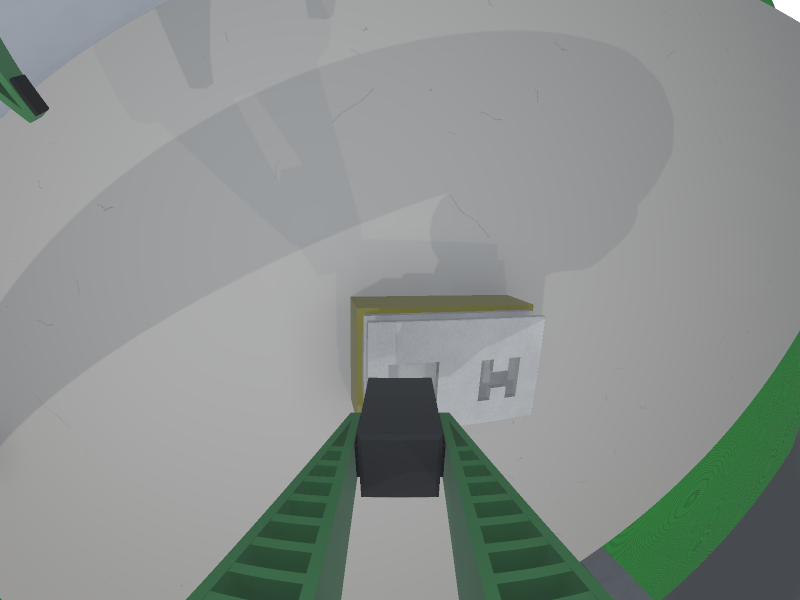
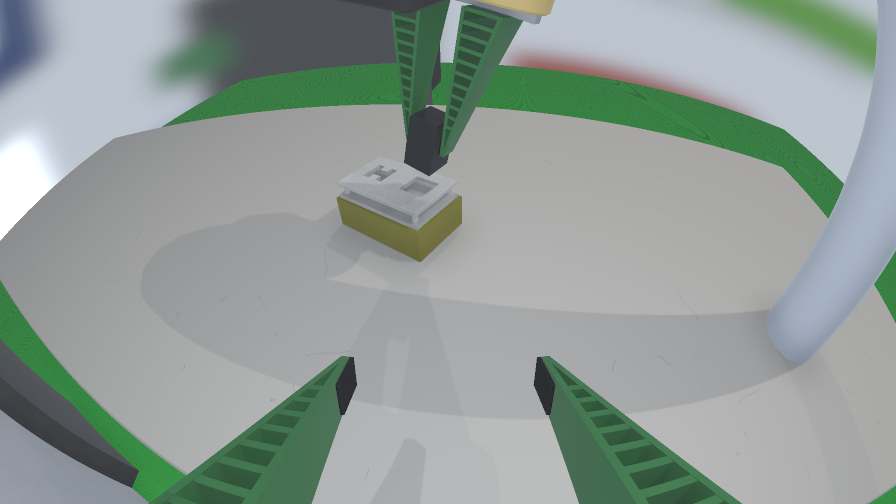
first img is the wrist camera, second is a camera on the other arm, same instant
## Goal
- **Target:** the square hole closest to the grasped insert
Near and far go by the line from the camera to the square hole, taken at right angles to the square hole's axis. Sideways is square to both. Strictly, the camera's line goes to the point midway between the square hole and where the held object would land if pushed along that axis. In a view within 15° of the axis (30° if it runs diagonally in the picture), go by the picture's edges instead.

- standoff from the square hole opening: 26.8 mm
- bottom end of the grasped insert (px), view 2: (425, 164)
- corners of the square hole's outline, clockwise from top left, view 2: (398, 188), (417, 176), (439, 183), (421, 197)
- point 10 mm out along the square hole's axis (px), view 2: (418, 175)
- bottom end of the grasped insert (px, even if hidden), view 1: (399, 404)
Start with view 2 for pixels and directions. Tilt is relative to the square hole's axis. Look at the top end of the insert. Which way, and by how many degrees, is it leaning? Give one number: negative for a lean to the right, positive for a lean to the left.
-10°
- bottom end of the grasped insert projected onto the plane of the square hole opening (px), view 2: (427, 194)
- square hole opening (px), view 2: (419, 186)
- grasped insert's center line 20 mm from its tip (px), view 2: (429, 141)
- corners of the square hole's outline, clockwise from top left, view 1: (388, 364), (439, 361), (436, 407), (387, 412)
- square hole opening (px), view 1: (413, 387)
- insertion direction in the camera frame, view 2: [0.02, 0.74, 0.68]
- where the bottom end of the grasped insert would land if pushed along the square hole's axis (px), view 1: (386, 377)
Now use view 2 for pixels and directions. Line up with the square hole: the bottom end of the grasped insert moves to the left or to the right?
left
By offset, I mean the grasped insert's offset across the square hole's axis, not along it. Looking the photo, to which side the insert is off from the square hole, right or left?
Right
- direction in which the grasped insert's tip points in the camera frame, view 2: [-0.17, 0.63, 0.75]
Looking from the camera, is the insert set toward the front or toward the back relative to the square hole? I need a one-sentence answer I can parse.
It is set toward the front.
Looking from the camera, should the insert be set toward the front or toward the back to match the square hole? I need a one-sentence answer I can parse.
It should be set toward the back.
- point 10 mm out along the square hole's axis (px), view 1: (419, 396)
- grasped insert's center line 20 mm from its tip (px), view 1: (399, 431)
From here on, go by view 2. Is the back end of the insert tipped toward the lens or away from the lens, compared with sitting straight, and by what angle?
Toward the lens, 8°
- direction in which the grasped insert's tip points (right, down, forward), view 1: [0.00, -0.19, 0.98]
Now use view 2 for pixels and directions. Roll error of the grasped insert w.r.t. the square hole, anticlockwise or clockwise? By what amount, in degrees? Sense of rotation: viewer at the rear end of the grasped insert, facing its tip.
2° anticlockwise
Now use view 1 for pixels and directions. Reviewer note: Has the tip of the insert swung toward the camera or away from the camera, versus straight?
The tip has swung 6° away from the camera.
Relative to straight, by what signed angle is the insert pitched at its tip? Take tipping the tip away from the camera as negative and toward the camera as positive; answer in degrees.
-6°
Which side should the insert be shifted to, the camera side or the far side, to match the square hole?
The far side, 11.4 mm.
